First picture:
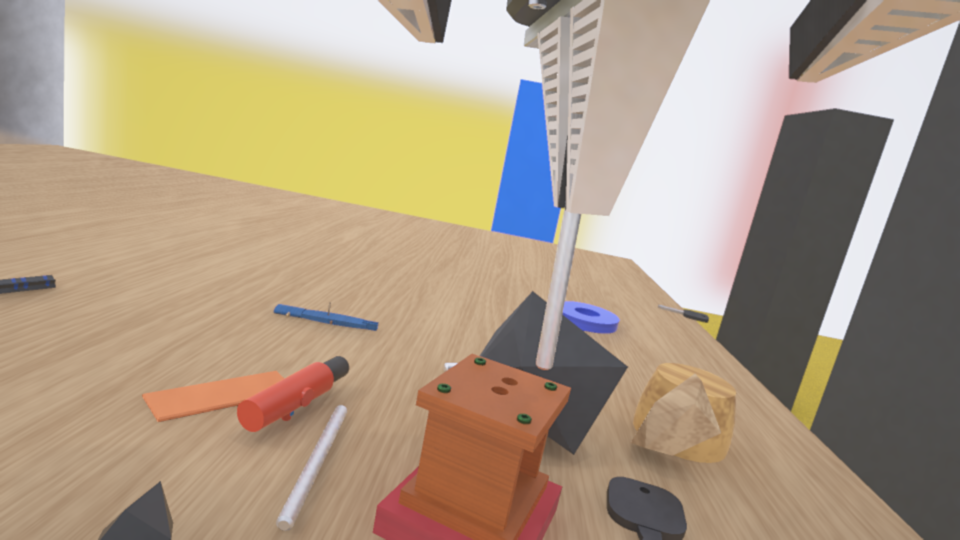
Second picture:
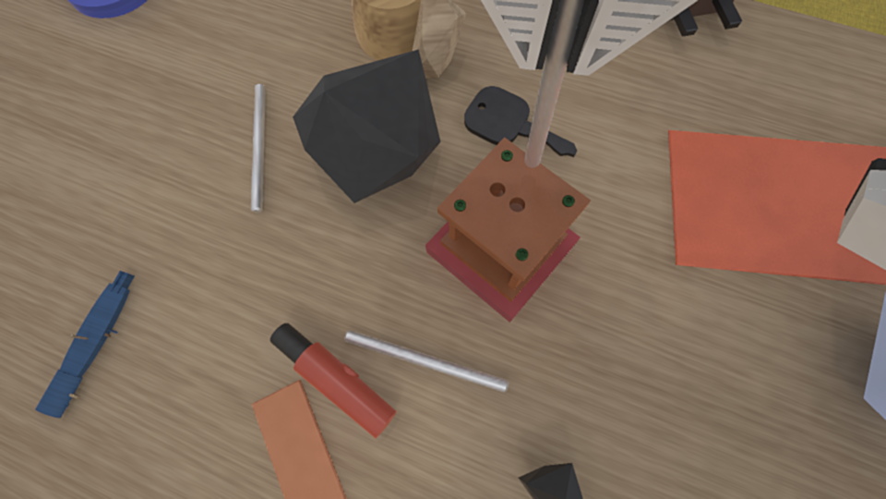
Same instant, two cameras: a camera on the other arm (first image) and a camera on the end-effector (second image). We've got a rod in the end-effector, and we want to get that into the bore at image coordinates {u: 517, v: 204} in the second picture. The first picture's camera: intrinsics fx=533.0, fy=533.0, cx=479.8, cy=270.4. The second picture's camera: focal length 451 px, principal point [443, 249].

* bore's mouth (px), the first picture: [499, 390]
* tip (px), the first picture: [543, 367]
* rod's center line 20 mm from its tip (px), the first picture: [555, 303]
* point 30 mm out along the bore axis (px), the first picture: [519, 297]
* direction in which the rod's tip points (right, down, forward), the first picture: [-0.15, 0.97, 0.19]
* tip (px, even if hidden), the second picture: [532, 161]
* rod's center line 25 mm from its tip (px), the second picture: [542, 117]
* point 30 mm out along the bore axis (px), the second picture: [531, 159]
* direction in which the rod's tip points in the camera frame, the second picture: [0.07, 0.30, 0.95]
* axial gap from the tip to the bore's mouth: 10 mm
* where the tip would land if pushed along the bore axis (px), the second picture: [527, 176]
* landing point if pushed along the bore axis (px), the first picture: [536, 397]

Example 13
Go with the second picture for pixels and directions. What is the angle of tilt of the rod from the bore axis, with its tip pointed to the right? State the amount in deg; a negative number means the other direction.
2

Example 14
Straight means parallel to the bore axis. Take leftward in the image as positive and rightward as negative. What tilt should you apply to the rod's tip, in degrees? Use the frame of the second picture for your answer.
2°

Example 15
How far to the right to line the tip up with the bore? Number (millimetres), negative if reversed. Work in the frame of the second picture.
0

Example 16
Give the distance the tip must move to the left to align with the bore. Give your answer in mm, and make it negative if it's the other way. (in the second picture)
0

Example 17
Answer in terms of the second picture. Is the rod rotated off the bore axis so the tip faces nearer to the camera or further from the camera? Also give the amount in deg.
2 degrees further

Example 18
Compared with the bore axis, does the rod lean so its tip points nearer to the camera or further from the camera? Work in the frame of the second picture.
further

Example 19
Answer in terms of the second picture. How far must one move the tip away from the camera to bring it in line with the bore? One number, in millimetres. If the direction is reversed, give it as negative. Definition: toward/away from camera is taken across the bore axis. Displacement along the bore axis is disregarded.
-11

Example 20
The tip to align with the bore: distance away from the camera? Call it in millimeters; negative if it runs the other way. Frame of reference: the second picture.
-11

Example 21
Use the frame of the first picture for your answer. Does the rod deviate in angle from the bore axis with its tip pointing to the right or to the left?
right

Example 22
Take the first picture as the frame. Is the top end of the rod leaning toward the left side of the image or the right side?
Left side
